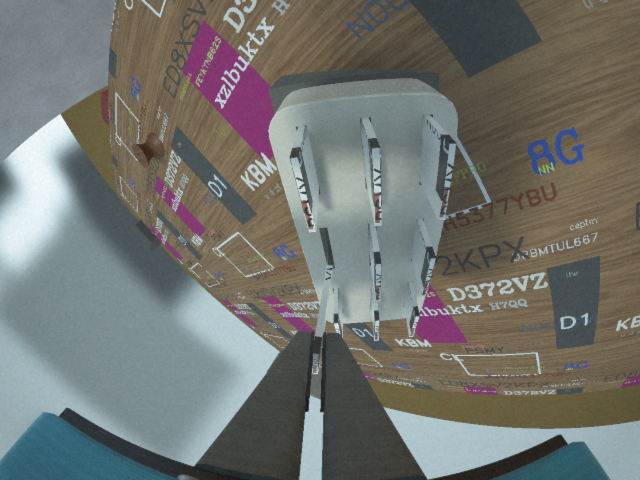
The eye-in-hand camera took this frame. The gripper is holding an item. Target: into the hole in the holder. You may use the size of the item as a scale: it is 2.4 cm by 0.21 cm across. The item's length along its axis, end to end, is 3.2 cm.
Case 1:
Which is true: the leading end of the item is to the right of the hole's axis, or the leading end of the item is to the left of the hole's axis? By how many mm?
0 mm
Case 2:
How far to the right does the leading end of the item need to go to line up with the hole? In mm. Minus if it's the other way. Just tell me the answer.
0
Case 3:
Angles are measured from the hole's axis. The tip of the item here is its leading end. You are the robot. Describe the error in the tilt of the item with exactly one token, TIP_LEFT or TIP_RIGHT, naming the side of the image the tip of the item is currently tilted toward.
TIP_RIGHT
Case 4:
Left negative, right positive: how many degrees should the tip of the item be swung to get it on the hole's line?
-6.2°
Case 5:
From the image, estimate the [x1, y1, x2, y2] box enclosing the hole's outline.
[318, 227, 335, 269]
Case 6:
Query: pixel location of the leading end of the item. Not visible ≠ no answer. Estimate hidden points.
(327, 284)
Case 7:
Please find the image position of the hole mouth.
(327, 250)
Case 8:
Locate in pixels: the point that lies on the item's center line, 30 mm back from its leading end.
(316, 359)
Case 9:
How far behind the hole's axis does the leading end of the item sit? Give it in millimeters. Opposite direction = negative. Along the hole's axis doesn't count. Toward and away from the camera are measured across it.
3
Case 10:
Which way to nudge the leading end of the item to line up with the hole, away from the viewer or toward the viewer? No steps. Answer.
toward
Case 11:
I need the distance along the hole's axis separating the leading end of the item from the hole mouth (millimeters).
15 mm
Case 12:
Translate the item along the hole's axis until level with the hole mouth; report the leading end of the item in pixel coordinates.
(328, 254)
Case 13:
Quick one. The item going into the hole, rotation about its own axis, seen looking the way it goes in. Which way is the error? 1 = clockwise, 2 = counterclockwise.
1
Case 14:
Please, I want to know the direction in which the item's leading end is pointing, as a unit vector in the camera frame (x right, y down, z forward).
[0.14, -0.72, 0.68]
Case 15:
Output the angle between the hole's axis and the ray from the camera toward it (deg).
47.4°
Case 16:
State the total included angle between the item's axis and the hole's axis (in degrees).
6.2°
